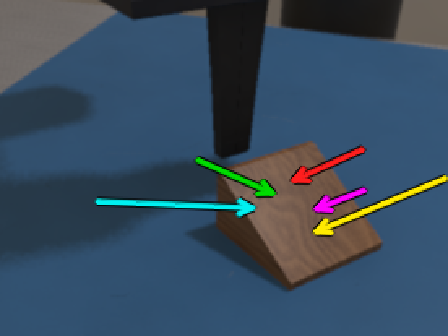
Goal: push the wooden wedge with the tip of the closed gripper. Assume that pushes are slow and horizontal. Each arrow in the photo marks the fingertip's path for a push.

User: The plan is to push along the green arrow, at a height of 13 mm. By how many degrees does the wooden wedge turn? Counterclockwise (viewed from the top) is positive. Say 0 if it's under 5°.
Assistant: 0
